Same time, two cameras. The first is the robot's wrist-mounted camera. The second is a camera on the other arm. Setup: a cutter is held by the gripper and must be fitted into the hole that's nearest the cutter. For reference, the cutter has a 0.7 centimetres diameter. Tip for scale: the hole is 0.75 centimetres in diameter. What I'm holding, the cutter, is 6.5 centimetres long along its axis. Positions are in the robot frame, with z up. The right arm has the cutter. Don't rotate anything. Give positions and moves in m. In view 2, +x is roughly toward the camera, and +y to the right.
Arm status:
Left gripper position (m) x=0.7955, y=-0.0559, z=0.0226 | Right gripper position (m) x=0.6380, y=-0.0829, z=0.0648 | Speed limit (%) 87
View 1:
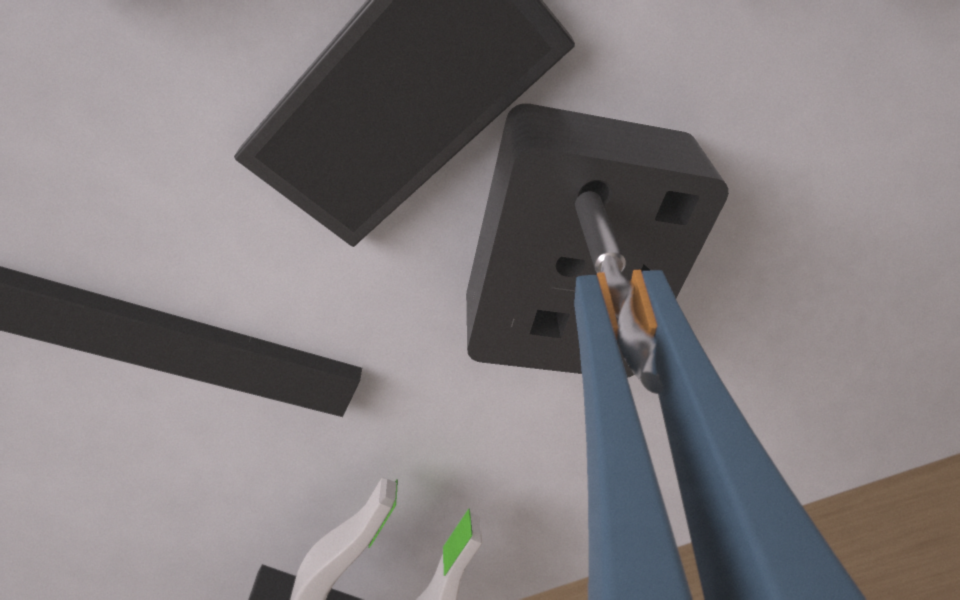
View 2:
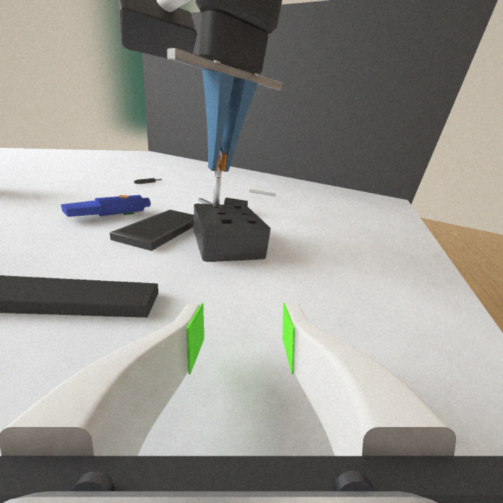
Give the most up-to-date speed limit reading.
87%

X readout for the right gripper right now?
0.6380 m
